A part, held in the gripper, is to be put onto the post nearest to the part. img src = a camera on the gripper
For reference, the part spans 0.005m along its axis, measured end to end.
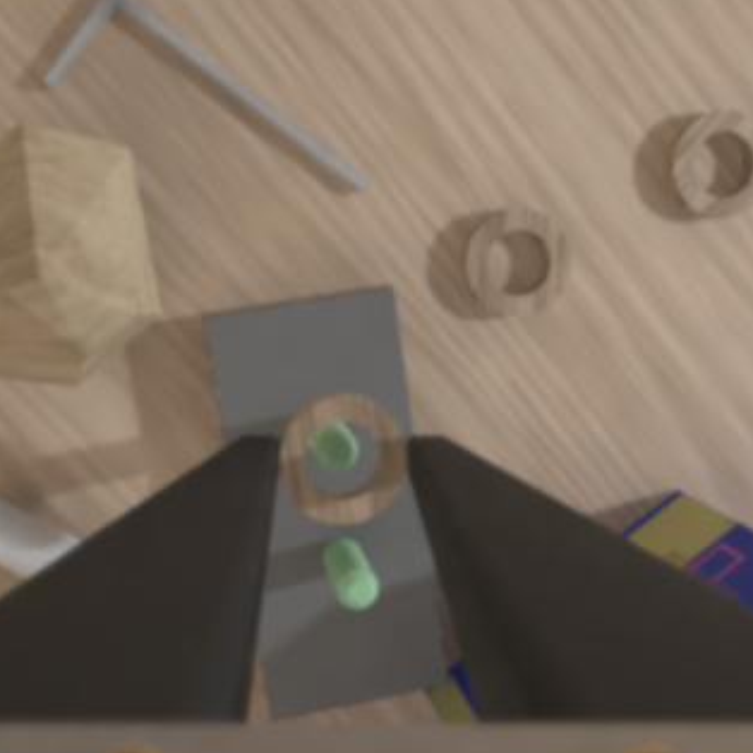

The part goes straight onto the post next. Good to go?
Yes. It's lined up and straight, so push it straight on.
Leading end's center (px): (340, 455)
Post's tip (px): (338, 452)
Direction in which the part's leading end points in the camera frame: [-0.13, -0.12, 0.98]
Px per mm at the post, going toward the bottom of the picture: 5.0
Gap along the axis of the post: 3.6 mm
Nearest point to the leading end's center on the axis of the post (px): (341, 456)
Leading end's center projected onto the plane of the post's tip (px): (337, 451)
